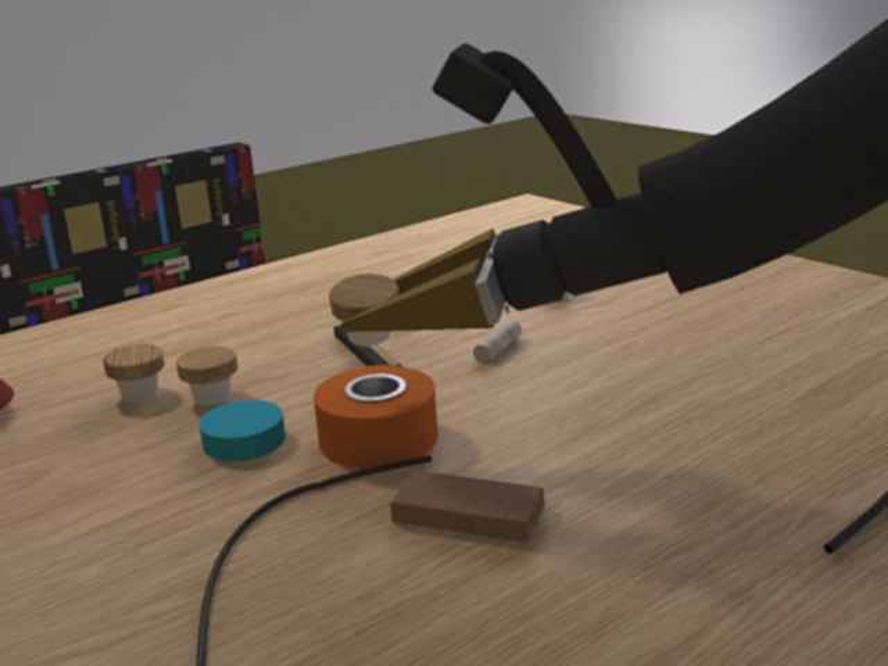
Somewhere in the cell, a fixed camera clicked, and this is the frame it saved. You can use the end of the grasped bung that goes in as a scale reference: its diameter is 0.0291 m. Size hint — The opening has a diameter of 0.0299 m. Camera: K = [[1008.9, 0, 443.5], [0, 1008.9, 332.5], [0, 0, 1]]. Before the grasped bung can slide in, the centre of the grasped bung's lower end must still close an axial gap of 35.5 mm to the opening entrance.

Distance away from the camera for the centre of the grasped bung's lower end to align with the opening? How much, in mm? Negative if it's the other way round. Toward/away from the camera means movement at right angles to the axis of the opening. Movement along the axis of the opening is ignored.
+2.1

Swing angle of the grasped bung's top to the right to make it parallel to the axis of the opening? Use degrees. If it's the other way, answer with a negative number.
+3

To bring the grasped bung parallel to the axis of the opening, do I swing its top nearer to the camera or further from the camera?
Further

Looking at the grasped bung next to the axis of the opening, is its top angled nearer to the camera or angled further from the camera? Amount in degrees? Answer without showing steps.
11° nearer
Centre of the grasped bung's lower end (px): [369, 334]
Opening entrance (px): [375, 386]
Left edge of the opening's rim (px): [351, 388]
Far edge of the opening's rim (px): [374, 376]
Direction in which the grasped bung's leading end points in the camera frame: [0.08, 0.84, 0.54]
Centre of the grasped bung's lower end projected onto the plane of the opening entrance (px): [374, 388]
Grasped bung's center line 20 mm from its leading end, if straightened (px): [366, 302]
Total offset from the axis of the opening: 2.2 mm
